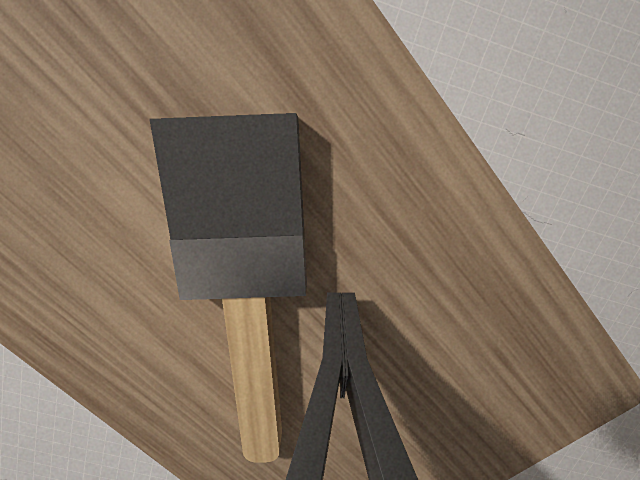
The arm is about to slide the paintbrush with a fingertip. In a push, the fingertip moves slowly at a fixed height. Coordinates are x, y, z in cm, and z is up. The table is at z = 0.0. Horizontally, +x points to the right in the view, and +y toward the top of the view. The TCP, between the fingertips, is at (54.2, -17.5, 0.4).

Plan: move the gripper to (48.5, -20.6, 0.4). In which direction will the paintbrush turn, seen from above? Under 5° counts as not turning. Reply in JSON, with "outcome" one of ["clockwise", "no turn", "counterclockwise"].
{"outcome": "clockwise"}

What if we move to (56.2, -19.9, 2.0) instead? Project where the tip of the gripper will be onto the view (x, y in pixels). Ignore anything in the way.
(388, 374)
